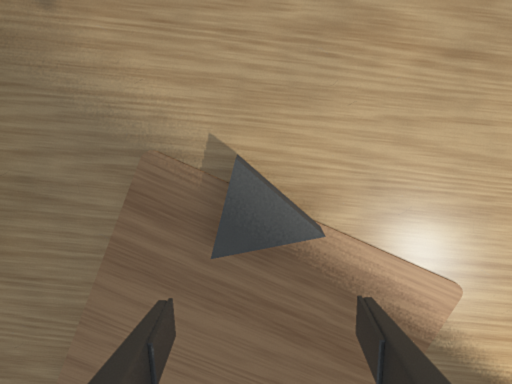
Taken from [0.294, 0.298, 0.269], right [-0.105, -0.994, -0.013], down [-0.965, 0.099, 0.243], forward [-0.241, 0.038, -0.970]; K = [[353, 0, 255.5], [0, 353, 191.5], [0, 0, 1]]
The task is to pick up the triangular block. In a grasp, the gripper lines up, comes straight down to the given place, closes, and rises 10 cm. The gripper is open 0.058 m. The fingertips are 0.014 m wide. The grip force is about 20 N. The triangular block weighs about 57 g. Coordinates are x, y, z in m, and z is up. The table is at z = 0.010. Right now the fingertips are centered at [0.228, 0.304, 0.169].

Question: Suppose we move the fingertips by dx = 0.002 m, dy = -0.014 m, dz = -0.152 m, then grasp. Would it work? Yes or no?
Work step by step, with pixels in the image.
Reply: Open fingertips: [241, 191] and [320, 189]
Their height above the table: 0.007 m
Way in: a finger hits the triangular block at [238, 187].
Answer: No
